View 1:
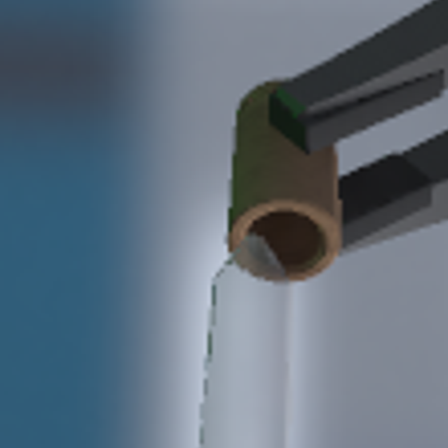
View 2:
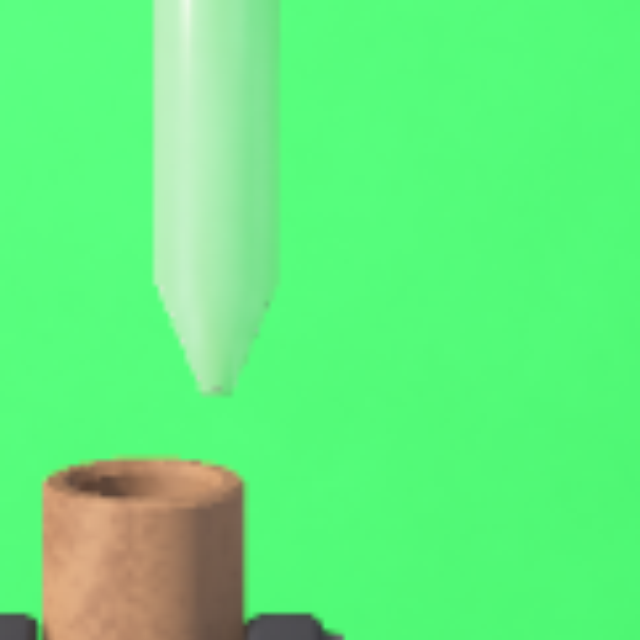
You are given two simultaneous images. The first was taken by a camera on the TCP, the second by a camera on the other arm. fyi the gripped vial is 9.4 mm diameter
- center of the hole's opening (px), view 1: [283, 243]
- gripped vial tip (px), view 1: [254, 240]
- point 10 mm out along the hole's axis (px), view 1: [282, 297]
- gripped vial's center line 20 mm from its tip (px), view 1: [248, 361]
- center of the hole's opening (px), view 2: [144, 478]
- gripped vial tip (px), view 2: [217, 392]
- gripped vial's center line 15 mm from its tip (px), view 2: [217, 195]
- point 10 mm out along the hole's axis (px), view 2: [144, 342]
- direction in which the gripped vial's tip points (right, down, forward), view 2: [0.00, 1.00, 0.00]
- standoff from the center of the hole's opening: 5.7 mm
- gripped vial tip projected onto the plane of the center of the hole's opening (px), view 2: [217, 467]
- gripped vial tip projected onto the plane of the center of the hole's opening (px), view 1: [255, 211]

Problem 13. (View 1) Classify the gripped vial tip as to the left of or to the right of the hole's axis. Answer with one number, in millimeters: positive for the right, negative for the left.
-3.8

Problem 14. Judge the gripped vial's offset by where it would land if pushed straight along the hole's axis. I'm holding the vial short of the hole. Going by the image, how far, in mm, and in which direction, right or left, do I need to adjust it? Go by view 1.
3.8 mm, right

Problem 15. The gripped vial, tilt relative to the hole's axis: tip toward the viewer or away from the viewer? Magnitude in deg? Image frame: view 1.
0°

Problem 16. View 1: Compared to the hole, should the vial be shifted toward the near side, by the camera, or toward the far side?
Toward the far side, 5.3 mm.

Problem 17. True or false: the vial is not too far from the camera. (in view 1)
True
